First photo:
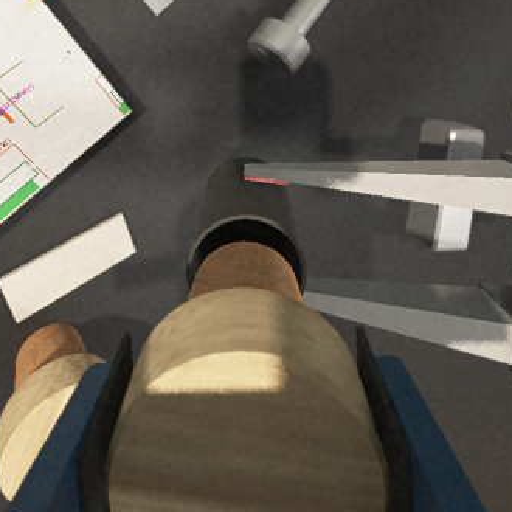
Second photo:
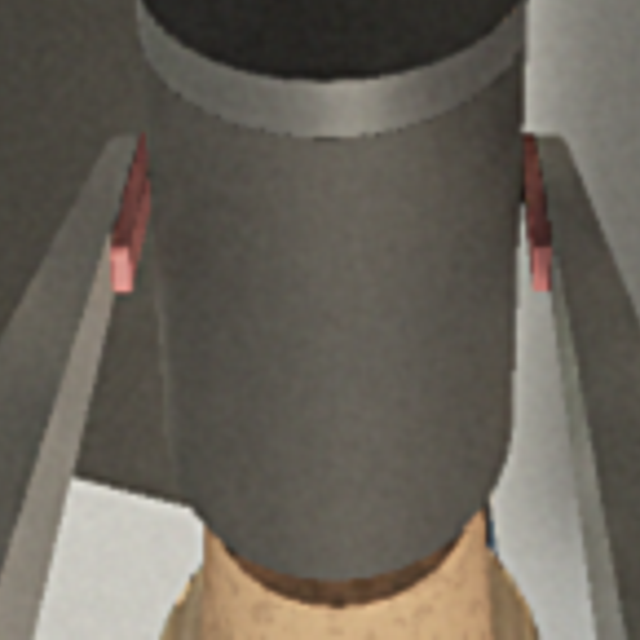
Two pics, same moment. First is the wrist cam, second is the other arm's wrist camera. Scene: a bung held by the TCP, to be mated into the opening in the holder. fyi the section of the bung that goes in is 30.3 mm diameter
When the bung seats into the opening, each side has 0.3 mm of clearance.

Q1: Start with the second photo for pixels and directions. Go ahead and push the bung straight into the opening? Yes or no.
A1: Yes. It's lined up and straight, so push it straight in.
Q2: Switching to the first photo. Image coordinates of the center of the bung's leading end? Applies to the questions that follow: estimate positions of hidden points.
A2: (245, 292)
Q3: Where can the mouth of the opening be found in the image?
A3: (246, 273)
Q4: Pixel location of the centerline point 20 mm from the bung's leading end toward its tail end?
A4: (245, 355)
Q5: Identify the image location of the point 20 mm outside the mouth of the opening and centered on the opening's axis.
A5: (246, 326)
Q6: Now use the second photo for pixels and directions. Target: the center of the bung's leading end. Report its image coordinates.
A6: (343, 467)
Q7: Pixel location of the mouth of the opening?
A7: (340, 406)
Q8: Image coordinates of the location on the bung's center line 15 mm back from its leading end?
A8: (345, 577)
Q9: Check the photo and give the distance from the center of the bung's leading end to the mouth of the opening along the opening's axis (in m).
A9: 0.0081 m
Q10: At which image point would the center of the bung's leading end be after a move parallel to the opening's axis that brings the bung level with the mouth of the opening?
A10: (342, 404)
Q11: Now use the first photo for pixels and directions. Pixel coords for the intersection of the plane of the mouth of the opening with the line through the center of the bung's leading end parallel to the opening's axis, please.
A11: (245, 273)
